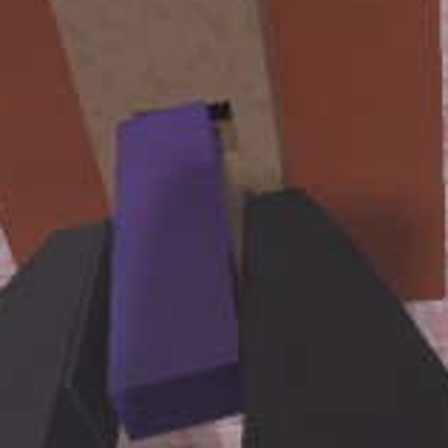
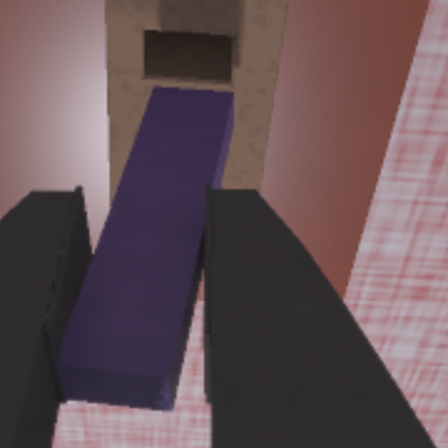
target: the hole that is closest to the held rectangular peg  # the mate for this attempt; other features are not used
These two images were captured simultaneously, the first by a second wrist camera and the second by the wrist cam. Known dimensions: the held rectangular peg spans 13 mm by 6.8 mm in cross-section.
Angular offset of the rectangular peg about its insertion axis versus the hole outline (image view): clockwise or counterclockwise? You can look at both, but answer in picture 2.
counterclockwise
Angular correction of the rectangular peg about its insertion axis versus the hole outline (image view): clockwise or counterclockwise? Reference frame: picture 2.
clockwise
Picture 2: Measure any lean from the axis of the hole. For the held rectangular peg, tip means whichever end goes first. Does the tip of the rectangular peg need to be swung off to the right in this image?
No.
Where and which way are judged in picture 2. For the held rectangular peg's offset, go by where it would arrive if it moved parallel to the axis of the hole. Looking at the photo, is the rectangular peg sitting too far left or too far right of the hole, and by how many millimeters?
Too far right, 1.2 mm
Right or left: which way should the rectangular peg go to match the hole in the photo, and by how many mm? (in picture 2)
Left, 1.2 mm
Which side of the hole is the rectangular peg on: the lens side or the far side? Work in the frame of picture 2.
the far side
